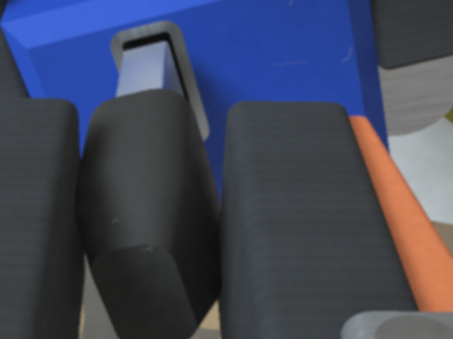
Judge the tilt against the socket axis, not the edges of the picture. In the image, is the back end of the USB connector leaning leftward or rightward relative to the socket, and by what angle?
Leftward, 2°

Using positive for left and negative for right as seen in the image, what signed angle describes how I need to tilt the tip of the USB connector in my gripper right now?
2°

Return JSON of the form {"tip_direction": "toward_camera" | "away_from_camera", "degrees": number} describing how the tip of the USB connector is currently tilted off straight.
{"tip_direction": "away_from_camera", "degrees": 2}

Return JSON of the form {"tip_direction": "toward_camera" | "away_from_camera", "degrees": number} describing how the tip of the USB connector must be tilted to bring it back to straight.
{"tip_direction": "toward_camera", "degrees": 2}

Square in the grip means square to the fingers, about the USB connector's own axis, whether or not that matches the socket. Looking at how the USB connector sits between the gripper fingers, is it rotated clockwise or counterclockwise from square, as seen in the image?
Counterclockwise

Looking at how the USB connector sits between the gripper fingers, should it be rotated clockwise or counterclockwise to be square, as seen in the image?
Clockwise

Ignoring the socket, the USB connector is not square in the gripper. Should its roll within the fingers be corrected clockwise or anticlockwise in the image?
Clockwise
